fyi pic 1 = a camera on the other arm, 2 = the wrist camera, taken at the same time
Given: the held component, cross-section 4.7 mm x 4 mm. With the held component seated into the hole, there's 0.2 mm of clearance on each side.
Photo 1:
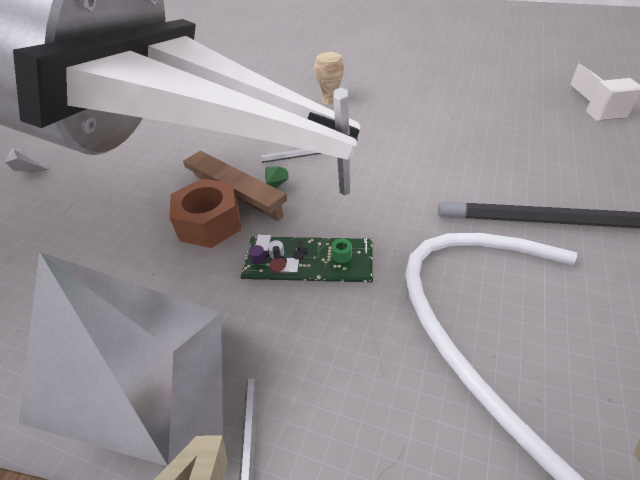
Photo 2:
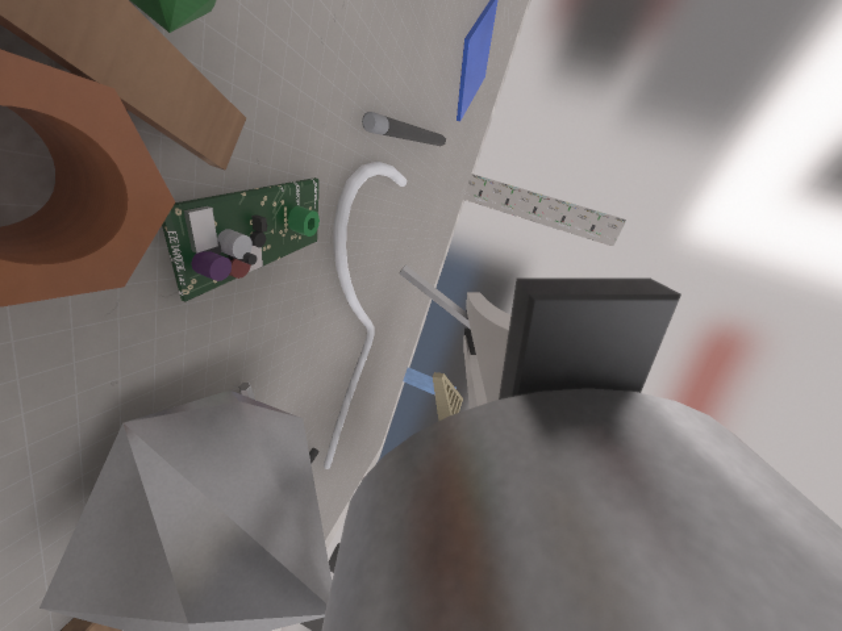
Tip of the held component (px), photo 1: (345, 190)
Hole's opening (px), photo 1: (341, 245)
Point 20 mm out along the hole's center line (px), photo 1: (340, 213)
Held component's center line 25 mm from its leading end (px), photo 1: (343, 152)
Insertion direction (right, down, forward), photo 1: [0.05, 0.69, 0.72]
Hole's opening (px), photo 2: (311, 224)
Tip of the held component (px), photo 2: (402, 269)
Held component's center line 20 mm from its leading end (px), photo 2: (444, 302)
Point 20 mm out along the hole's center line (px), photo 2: (359, 241)
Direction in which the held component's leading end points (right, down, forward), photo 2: [-0.79, -0.61, -0.04]
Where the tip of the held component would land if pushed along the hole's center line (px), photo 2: (315, 237)
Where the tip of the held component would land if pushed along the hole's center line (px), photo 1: (346, 255)
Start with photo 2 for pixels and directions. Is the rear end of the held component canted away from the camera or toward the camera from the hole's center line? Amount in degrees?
9.4° away
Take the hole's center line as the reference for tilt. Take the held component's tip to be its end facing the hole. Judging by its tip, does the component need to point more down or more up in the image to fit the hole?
down
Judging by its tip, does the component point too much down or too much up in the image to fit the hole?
up
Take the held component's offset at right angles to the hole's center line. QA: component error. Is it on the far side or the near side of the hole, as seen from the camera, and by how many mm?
Far side, 4.7 mm
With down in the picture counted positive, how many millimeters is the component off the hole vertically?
4.3 mm
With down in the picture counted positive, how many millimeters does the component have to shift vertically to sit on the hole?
-4.3 mm
